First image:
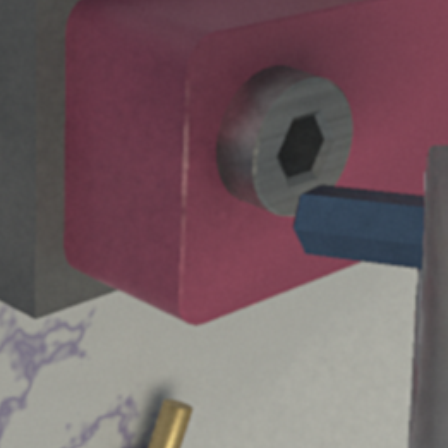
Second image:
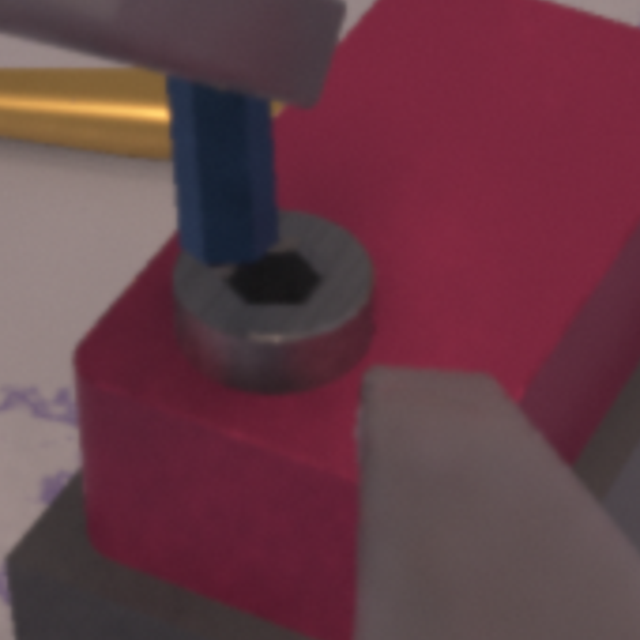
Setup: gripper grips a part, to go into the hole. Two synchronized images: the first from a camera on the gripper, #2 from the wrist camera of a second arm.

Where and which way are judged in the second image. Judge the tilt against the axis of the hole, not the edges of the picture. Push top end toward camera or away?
toward

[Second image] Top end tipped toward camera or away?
away

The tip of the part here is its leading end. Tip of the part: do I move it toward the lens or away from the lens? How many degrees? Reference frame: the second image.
Away from the lens, 13°

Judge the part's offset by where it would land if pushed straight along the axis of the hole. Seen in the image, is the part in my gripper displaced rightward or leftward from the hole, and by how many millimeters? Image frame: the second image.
Leftward, 3.8 mm

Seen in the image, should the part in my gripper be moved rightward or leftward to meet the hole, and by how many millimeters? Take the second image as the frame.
Rightward, 3.8 mm

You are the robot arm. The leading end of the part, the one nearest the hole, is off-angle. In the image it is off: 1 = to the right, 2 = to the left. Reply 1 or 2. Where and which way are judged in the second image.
1

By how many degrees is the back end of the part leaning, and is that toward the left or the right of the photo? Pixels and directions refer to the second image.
2°, toward the left.

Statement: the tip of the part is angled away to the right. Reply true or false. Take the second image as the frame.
true

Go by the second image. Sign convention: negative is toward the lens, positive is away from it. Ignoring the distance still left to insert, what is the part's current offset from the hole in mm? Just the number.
-11.9

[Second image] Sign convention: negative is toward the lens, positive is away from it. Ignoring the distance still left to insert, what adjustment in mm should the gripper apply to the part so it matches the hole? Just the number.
11.9

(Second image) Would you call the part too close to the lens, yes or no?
Yes
